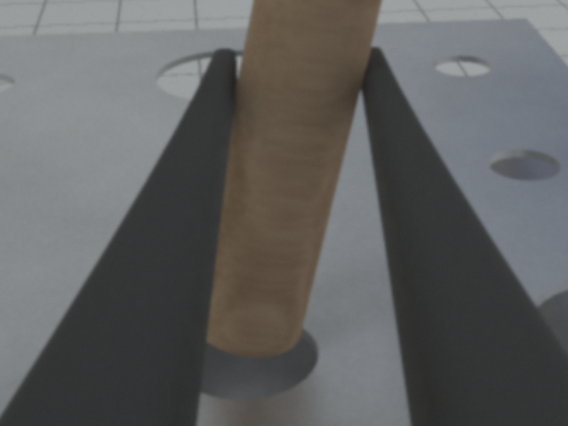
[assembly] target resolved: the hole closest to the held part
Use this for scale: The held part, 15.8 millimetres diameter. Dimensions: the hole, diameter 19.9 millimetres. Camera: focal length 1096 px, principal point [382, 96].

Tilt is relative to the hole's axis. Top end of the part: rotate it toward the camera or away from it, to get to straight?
Away
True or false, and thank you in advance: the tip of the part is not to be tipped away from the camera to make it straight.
True
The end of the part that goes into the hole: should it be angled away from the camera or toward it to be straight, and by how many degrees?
Toward the camera, 1.9°
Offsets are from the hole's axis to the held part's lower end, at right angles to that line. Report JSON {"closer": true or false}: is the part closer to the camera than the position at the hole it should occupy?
{"closer": false}
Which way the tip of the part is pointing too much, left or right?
It points too much to the left.
